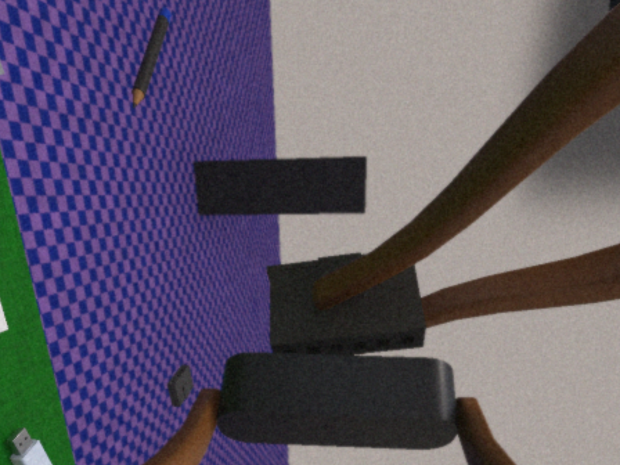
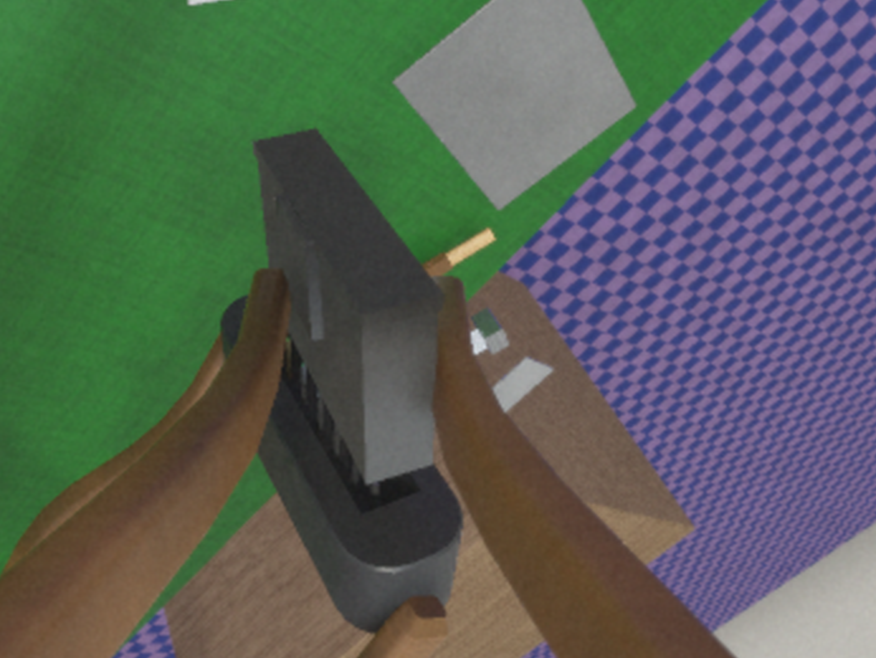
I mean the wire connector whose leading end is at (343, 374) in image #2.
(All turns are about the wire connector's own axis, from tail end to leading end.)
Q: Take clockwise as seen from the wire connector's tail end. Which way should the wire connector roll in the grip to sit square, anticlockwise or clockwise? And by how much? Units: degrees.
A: 22 degrees clockwise
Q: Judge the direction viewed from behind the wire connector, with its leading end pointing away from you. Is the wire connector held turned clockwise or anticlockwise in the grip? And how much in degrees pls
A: 22 degrees anticlockwise
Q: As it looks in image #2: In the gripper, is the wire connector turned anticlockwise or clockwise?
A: anticlockwise
